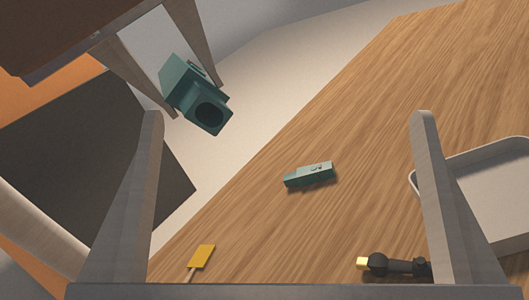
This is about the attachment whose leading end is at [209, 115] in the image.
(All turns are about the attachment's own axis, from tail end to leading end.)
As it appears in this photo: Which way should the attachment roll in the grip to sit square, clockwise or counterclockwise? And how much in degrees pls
20 deg clockwise
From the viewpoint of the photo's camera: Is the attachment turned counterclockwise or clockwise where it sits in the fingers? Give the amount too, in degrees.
20 deg counterclockwise
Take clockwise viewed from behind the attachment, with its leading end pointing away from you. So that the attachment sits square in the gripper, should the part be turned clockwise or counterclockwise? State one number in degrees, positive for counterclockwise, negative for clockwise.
20
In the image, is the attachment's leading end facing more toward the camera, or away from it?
toward
